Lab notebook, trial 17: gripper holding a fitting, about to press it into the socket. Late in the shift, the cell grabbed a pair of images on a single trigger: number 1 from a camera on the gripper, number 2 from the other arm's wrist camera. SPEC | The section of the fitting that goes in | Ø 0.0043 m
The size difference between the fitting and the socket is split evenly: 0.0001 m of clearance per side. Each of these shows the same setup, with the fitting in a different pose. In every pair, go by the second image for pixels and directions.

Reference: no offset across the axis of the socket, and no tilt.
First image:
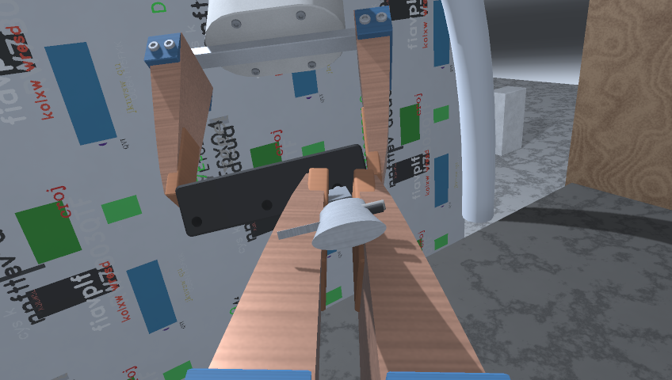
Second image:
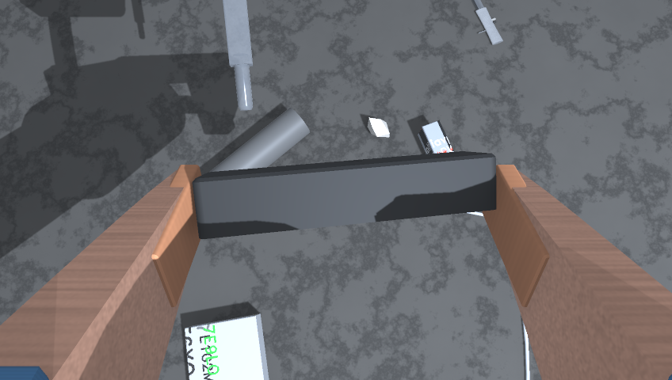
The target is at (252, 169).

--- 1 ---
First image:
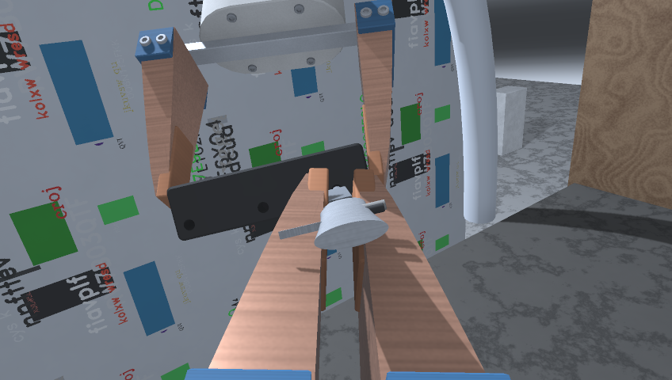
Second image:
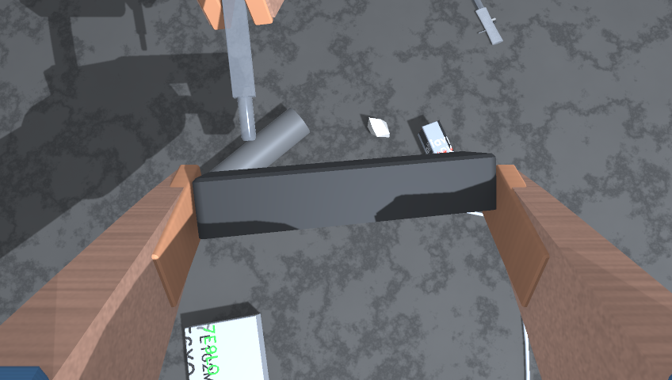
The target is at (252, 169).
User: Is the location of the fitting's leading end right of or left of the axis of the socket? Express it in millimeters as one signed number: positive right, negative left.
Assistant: 0.0
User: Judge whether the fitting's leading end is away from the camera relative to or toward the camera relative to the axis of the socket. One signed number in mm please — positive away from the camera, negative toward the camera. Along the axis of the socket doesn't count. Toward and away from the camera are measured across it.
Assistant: 0.0
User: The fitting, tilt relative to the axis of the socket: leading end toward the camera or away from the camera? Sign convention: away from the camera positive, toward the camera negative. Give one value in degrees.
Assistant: 0
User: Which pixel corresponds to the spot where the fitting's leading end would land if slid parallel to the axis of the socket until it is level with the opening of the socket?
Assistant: (252, 169)
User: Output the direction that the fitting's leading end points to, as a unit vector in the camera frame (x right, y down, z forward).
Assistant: [0.08, 0.99, 0.13]

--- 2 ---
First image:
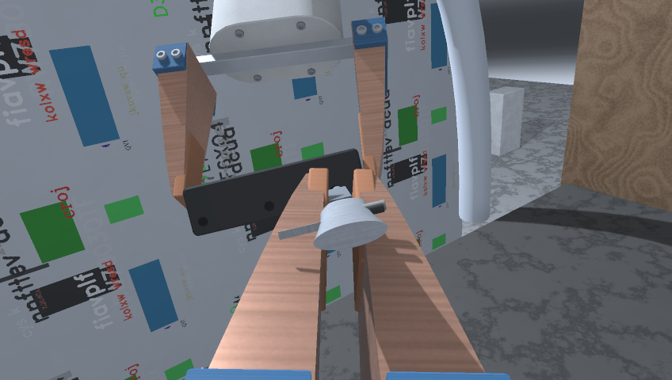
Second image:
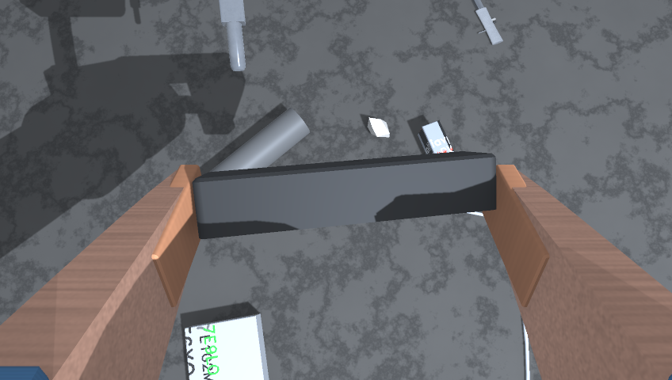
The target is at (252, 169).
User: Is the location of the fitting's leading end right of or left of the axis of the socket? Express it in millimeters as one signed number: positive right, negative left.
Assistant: -0.9
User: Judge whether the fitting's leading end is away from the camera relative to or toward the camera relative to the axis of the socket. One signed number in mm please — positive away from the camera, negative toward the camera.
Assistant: -1.5
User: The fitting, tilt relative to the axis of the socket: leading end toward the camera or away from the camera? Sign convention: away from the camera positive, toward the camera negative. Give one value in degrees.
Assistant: 0
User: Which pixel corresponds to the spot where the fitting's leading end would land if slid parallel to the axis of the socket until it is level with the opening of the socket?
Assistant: (248, 170)
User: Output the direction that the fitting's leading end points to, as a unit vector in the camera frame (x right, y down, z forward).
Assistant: [0.08, 0.99, 0.13]

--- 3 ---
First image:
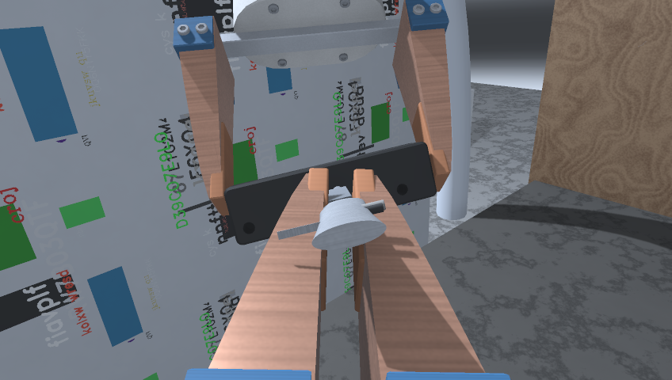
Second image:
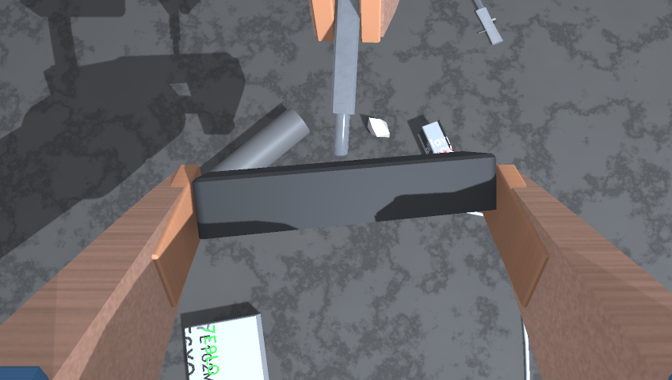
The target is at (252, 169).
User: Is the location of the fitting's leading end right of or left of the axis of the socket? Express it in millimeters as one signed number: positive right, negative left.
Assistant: +26.4
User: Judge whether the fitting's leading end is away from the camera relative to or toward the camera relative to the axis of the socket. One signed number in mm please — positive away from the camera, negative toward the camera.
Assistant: -5.1
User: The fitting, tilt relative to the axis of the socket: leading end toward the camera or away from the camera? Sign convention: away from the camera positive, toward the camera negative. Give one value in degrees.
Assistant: +2
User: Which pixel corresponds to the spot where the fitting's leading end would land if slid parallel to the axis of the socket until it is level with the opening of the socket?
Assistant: (340, 163)
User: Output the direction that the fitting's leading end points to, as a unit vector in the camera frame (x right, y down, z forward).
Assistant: [-0.05, 0.99, 0.15]
